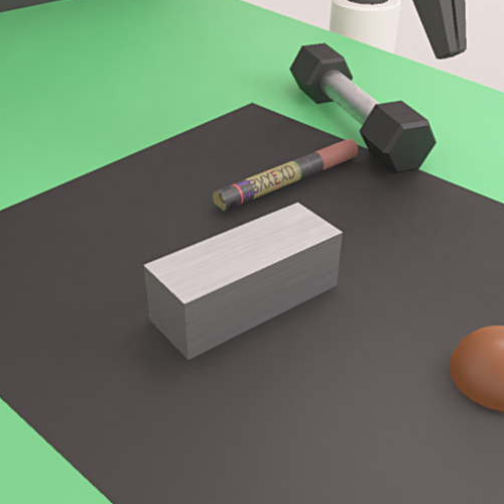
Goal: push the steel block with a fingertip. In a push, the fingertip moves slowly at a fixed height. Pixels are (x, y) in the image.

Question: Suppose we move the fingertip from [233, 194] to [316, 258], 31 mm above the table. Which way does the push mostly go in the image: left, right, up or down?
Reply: right

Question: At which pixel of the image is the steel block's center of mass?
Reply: [246, 275]

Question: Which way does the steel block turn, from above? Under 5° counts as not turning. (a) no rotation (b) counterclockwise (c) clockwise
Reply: c
